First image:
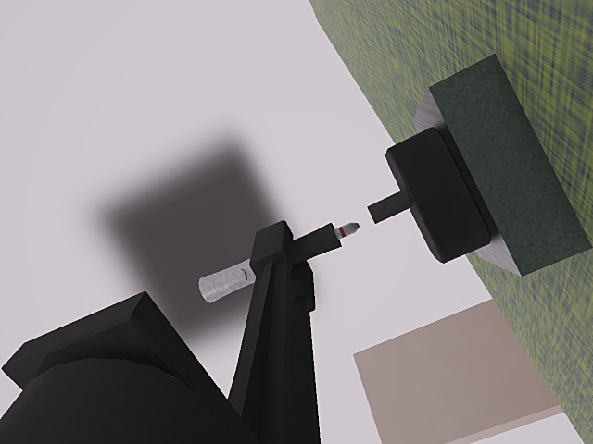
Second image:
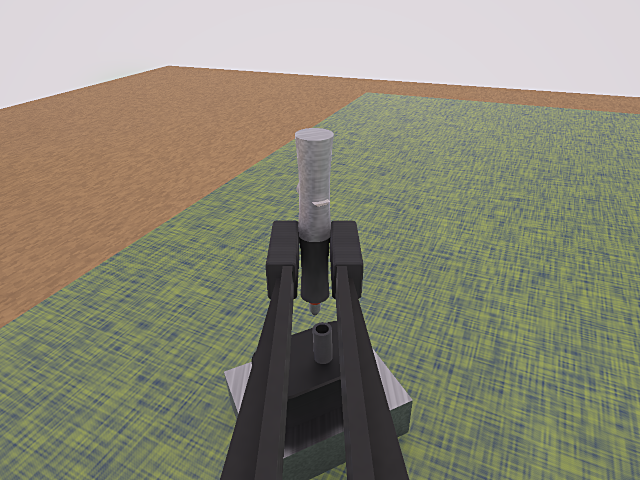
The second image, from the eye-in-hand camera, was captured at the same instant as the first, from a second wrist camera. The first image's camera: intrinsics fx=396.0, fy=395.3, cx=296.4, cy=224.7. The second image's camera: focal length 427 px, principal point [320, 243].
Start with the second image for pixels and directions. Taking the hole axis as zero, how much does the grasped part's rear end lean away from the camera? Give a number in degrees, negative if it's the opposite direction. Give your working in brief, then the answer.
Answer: If it were straight, the grasped part would be seen about 48° from end-on
It's seen about 48° from end-on
Its rear end leans 48 - 48 = 0°
Final answer: 0
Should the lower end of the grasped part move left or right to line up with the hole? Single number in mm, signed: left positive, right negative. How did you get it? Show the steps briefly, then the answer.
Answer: Tip at [315, 313], hole at [322, 328]
Gap along the axis ≈ 6.5 mm
Pushed straight in, it lands at [315, 325]
Its miss has a component of 6.4 px left
Scale that way ≈ 2.33 px/mm
Offset = 6.4 / 2.33 = 2.7 mm
Final answer: -2.7
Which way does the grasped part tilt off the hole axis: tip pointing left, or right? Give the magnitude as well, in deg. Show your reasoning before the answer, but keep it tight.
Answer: Tip at [315, 313]
50 mm back along its center line: [314, 209]
If it were straight, that would be at [309, 209]
The difference has a component of 4.9 px right
At about 2.78 px/mm, that's 4.9 / 2.78 = 1.8 mm
Its rear end leans asin(1.8 / 50) = 2° that way, so its tip points left
Final answer: Left, 2 deg
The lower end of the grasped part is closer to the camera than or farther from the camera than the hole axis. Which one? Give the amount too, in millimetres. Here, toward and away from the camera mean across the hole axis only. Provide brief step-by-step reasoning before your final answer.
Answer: The second image: tip at [315, 313], hole at [322, 328]
The first image: tip at [358, 224], hole at [371, 215]
Let g be the gap along the axis, d the offset away from the second image's camera, and s the offset to the right in the second image
s ≈ -2.8 mm
In the second image it looks 6.3 mm out along the axis: 0.72 g + 0.69 d + 0.01 s = 6.3
In the first image it looks 6.5 mm out along the axis: 1.0 g - 0.01 d = 6.5
Solving: g = 6.5 mm, d = 2.4 mm
Final answer: Farther, 2.4 mm
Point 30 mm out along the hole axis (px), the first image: [308, 244]
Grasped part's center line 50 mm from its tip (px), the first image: [258, 268]
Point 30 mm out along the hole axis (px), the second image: [319, 272]
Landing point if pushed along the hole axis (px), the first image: [372, 218]
